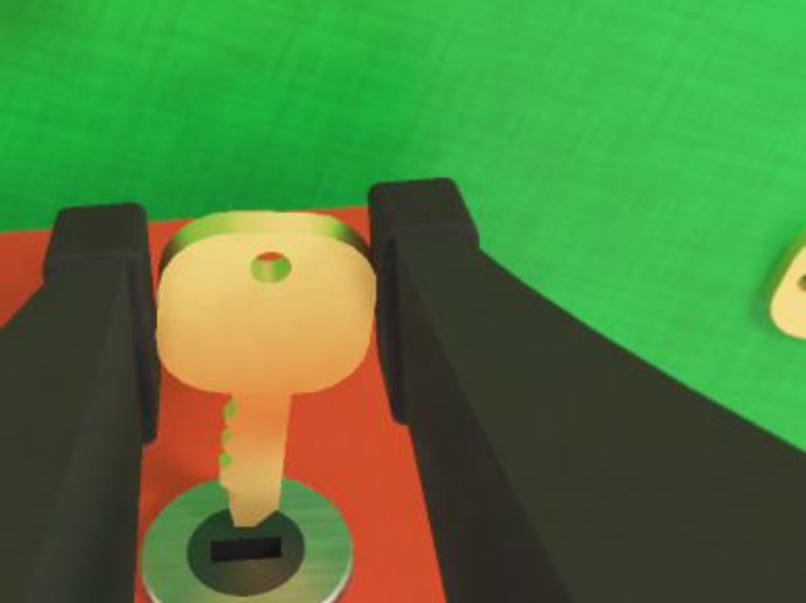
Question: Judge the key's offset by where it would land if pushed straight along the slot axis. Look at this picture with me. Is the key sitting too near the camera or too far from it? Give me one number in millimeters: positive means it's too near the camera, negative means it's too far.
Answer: -2.5 mm
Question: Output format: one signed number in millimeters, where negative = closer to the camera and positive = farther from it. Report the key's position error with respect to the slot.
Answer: 2.5
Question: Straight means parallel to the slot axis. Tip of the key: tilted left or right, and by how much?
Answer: Left by 7.5°
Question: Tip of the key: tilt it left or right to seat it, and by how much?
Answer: Right by 7.5°
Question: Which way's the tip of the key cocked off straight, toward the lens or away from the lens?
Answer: Away
